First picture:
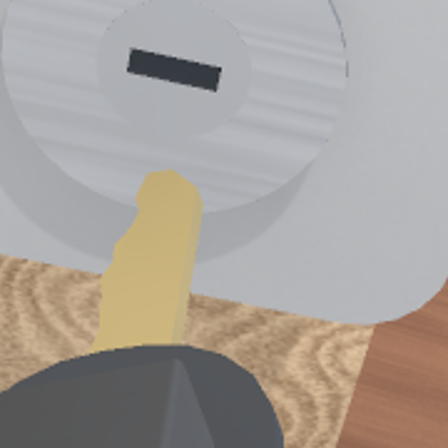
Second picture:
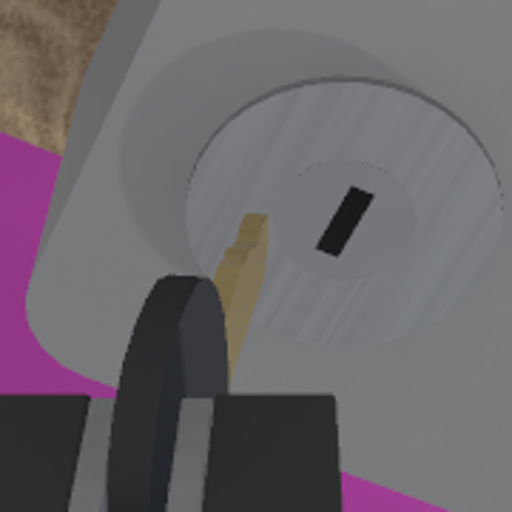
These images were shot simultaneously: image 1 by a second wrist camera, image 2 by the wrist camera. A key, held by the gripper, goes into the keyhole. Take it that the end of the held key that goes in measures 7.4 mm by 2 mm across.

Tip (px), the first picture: x=163, y=179
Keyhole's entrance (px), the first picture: x=174, y=69
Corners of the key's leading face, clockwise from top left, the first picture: x=147, y=173, x=172, y=169, x=179, y=186, x=154, y=190
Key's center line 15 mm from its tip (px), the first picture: x=140, y=300
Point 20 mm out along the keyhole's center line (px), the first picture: x=149, y=197
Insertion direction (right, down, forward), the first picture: [0.02, -0.63, 0.78]
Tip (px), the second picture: x=258, y=224
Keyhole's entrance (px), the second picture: x=344, y=221
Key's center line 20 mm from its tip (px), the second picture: x=214, y=349
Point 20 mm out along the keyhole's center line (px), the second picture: x=342, y=354
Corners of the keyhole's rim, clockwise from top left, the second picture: x=351, y=185, x=375, y=195, x=337, y=257, x=314, y=248
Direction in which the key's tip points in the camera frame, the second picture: [0.12, -0.56, 0.82]
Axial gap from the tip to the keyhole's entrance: 4.6 mm
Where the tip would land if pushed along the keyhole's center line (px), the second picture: x=260, y=196
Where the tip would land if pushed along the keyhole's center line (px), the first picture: x=168, y=151
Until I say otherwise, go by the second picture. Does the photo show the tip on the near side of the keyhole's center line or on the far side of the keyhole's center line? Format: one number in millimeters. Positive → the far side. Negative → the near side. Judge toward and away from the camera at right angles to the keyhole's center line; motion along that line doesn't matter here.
-2.3
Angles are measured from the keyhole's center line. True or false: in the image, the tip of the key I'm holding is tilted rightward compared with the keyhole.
True
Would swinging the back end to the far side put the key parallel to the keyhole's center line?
Yes
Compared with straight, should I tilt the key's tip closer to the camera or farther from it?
Closer to the camera.
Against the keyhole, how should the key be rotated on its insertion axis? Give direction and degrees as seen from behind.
Clockwise 27°
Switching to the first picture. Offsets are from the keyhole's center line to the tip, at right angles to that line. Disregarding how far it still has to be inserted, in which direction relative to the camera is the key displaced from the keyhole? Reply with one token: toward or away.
away
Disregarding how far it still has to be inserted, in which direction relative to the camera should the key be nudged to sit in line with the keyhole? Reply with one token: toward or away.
toward
